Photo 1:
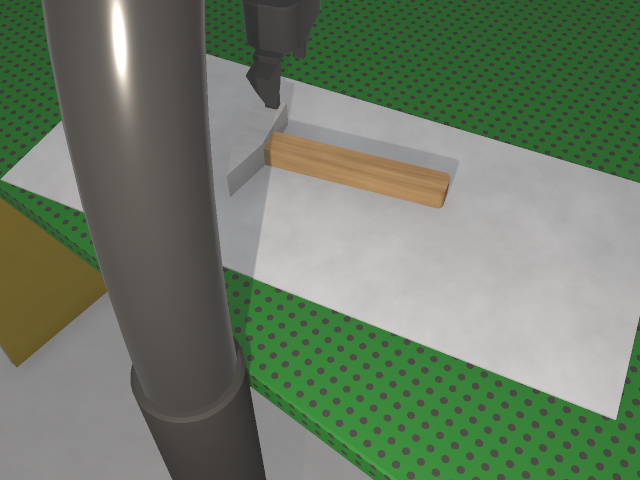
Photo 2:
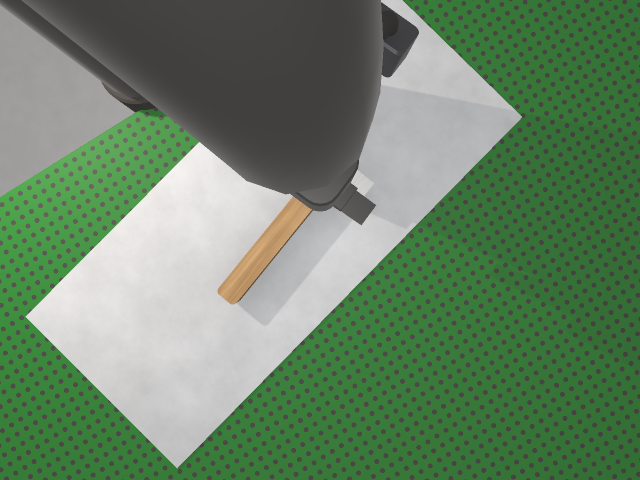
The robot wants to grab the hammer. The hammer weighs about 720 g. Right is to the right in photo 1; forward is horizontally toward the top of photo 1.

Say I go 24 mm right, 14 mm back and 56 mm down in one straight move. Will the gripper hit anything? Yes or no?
No
